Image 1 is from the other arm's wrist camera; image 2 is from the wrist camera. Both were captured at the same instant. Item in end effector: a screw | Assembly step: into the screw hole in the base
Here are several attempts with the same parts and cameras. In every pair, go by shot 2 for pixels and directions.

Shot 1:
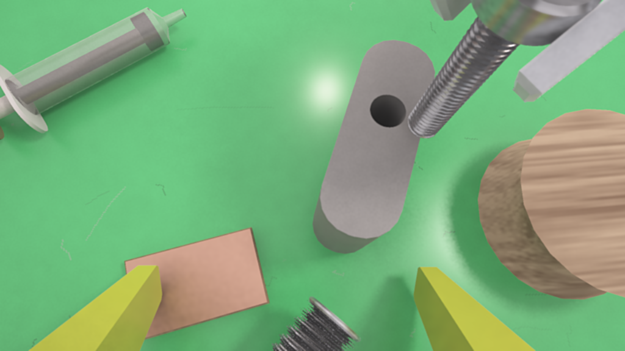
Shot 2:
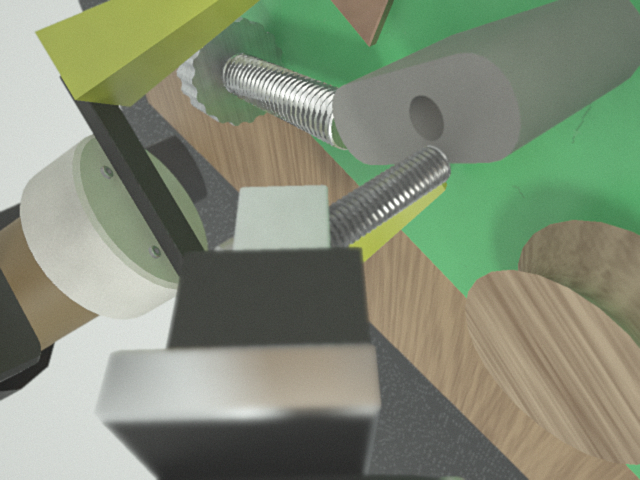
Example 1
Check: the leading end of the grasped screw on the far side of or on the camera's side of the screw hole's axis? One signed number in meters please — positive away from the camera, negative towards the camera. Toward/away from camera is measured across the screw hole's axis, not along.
0.0041
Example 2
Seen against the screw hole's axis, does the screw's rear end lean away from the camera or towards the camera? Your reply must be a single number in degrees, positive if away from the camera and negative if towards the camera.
-1
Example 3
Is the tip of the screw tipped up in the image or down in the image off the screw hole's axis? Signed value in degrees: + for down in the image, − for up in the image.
-2
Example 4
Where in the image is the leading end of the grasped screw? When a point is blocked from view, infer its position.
(436,163)

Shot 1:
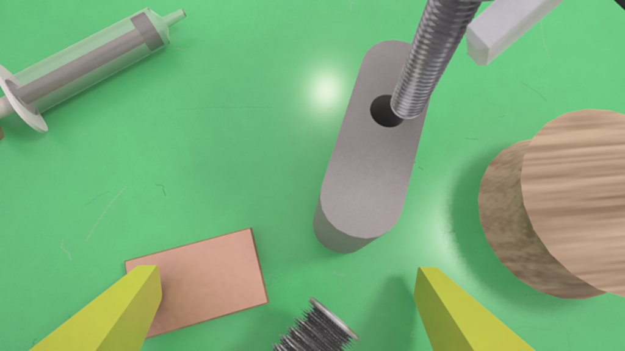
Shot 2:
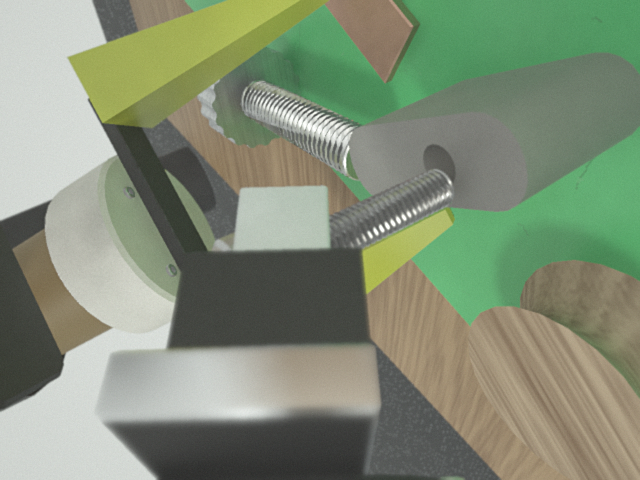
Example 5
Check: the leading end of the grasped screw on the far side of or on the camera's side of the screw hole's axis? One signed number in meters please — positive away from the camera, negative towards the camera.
-0.0002
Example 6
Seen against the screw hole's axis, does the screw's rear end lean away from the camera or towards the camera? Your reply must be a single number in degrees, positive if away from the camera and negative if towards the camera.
-3
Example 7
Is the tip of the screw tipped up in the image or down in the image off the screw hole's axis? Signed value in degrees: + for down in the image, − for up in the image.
3
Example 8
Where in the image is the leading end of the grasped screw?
(440,187)

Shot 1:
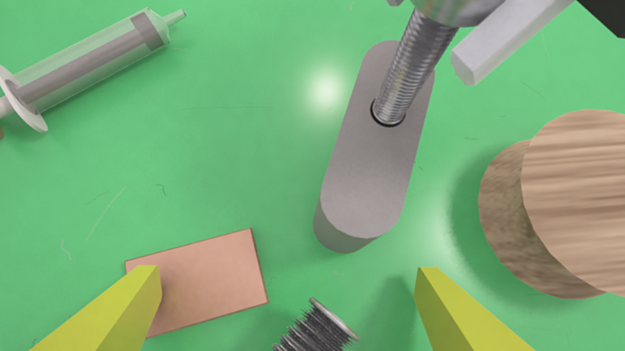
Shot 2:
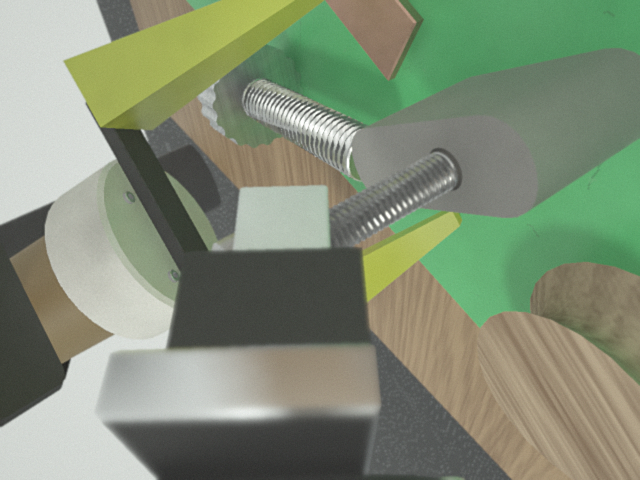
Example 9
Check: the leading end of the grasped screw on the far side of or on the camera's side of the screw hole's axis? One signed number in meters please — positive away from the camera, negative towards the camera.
0.0000
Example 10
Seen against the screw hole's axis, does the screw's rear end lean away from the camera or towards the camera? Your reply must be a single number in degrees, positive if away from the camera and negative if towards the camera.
0
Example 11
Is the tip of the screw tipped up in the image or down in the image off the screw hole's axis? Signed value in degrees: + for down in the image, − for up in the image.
0
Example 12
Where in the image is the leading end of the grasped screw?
(443,170)

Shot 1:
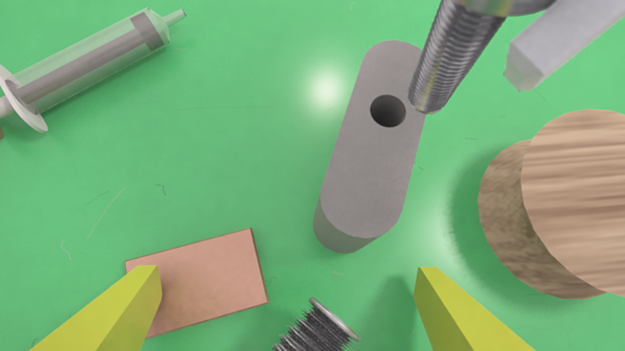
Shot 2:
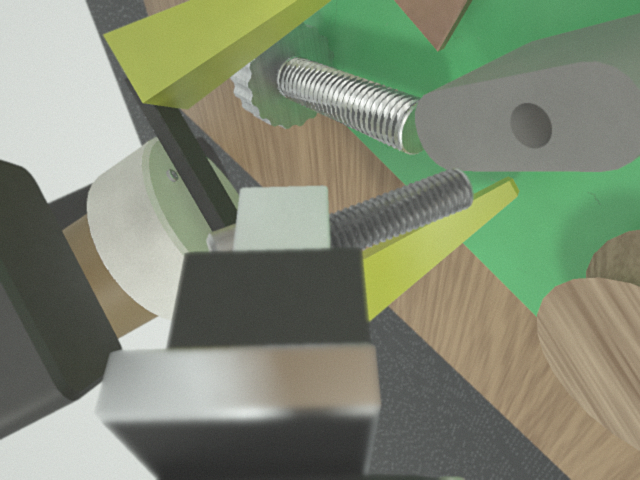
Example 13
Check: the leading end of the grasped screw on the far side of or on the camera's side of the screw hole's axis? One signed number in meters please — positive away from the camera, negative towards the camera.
0.0066
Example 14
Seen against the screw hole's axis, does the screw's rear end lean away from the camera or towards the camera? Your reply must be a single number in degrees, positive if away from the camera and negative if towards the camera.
7
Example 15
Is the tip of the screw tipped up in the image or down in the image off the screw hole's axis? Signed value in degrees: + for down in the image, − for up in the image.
9
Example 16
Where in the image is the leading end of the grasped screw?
(461,187)
